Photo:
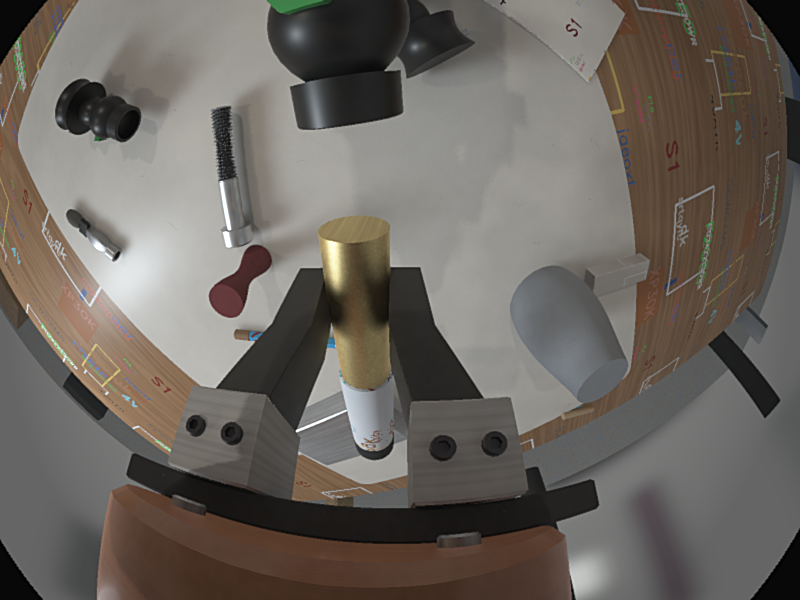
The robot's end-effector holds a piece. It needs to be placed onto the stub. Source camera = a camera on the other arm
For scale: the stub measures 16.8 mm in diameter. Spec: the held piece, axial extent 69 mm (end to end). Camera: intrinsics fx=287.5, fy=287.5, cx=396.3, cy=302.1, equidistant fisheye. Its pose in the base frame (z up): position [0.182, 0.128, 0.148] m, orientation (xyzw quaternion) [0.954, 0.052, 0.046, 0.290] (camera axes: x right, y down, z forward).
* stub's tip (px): (353, 227)
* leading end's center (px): (350, 117)
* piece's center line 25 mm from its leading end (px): (336, 7)
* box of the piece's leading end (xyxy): [298, 109, 403, 130]
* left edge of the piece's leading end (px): (298, 127)
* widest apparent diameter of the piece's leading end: 106 px
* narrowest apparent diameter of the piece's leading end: 14 px
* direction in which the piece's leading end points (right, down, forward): [0.07, 0.70, 0.71]
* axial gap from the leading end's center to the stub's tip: 25 mm
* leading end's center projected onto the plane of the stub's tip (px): (354, 224)
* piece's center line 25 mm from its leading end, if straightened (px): (349, 10)
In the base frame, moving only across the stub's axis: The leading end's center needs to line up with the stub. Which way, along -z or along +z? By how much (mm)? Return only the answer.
+z, 2 mm
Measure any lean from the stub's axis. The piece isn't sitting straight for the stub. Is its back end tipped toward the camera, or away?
Toward
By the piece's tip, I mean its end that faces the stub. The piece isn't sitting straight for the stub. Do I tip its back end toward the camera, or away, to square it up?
Away
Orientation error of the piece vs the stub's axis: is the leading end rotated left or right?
right
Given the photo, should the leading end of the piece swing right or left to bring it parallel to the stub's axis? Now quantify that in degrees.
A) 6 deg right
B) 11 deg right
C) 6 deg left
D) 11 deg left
C
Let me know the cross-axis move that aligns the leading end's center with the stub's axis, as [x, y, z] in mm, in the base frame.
[-0.1, -0.1, 1.9]
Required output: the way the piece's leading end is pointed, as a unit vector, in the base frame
[0.20, -0.96, -0.20]
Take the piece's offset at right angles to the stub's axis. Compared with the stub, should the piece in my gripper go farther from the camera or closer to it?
It should go closer to the camera.
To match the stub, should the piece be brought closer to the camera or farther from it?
Closer
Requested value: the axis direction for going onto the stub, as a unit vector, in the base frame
[0.12, -0.99, -0.05]
